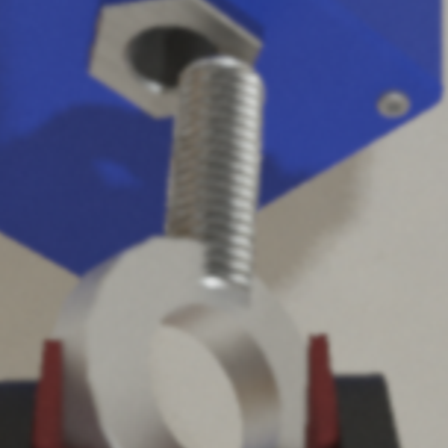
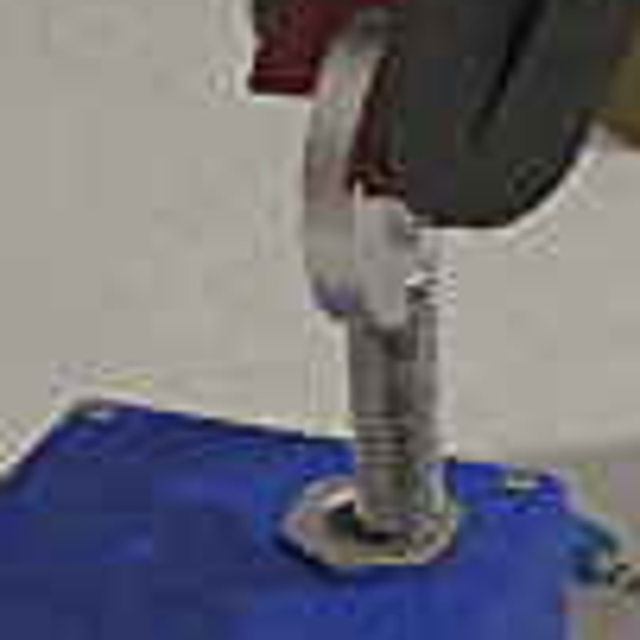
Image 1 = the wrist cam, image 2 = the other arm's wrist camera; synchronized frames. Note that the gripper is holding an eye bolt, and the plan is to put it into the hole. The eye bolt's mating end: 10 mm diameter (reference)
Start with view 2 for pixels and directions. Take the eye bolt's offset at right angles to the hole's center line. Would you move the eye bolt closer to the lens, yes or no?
No
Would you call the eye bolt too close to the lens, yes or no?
Yes
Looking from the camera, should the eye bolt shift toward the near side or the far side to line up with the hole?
Far side
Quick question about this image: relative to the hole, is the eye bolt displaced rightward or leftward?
It's displaced rightward.
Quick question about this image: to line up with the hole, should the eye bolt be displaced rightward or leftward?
It should be displaced leftward.
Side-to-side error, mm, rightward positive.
3.2 mm
